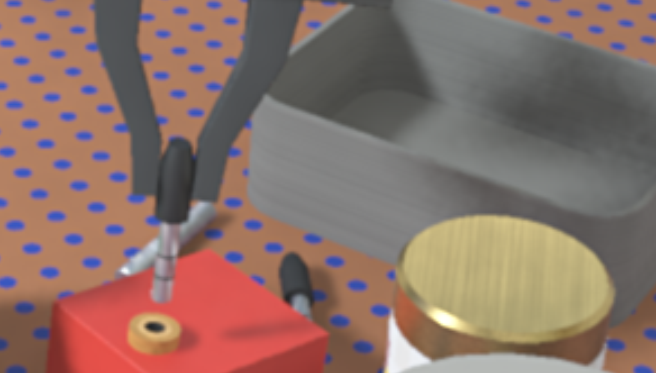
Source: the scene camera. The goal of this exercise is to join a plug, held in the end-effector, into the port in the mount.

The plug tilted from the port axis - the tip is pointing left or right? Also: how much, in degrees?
0 degrees
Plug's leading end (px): (161,299)
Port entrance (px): (155,327)
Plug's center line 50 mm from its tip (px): (178,158)
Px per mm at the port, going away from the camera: 1.7
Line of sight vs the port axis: 58 degrees
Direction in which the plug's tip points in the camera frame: [-0.11, 0.90, 0.41]
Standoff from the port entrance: 11.9 mm
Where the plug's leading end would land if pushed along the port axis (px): (157,332)
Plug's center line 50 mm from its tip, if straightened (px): (179,157)
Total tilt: 0 degrees
